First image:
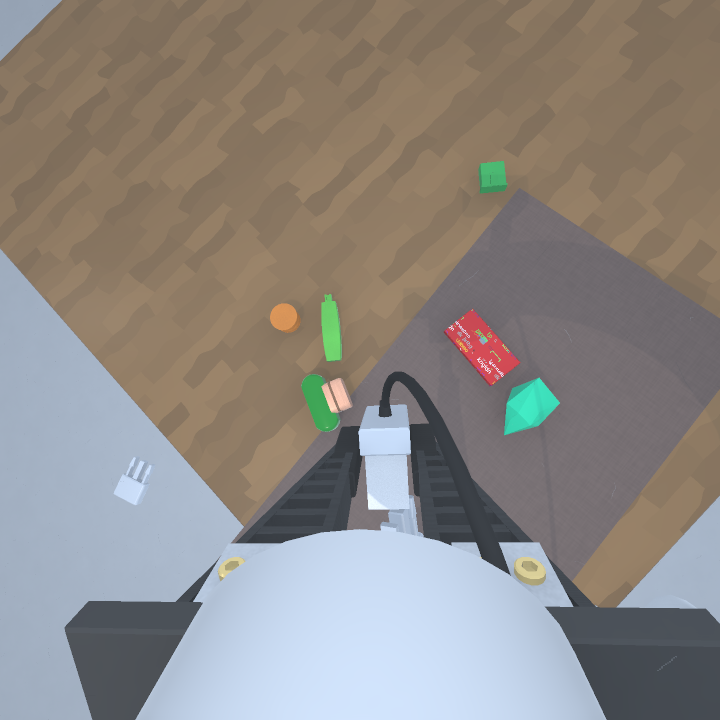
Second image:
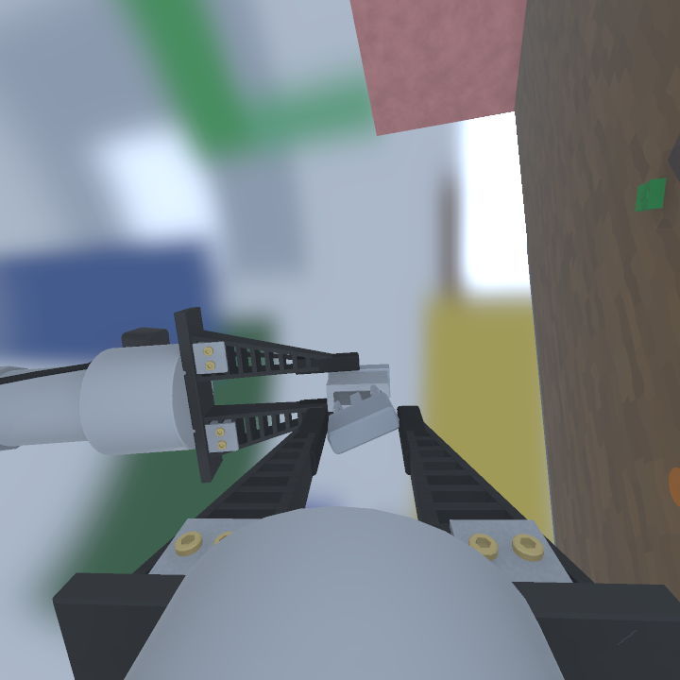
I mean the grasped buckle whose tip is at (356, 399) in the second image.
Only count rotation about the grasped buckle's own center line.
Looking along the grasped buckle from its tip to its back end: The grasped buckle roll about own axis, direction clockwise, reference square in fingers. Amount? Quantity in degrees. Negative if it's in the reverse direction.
21
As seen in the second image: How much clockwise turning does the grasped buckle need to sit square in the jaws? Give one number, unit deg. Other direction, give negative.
21
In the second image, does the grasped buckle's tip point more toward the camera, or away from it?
away
